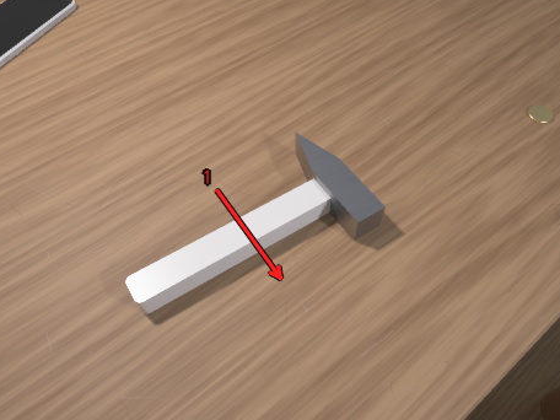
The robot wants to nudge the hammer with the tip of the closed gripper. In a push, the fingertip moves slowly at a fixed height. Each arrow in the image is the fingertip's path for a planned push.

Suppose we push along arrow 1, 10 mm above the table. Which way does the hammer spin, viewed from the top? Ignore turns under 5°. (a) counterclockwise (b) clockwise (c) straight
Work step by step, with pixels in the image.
The push goes from (217, 190) to (280, 277).
In the image, it goes mostly down.
The center of mass is at (328, 193).
The push's line passes left of the center of mass.
Pushing down, left of the center of mass, turns it counterclockwise.
Answer: a
